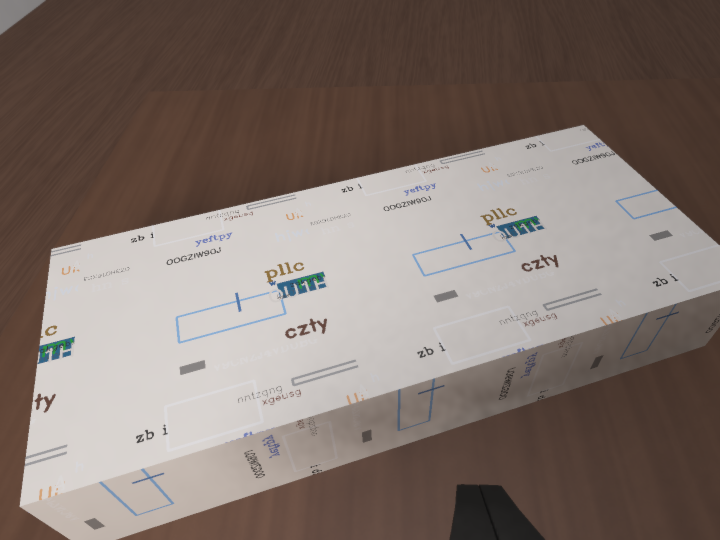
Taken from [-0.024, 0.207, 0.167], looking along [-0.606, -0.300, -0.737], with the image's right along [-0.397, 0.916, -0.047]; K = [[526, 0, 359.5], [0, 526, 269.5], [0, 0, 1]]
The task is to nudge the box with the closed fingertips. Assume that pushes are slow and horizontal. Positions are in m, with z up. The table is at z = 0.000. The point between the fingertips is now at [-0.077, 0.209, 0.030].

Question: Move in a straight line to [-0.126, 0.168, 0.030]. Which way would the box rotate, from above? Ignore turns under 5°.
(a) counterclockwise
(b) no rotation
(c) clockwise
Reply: b

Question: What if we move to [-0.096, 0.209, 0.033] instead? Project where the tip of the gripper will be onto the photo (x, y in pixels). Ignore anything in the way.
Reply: [497, 422]

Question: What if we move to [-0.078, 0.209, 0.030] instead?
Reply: [479, 487]

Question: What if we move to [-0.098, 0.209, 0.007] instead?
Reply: [486, 455]

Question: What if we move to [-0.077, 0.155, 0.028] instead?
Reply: [288, 419]
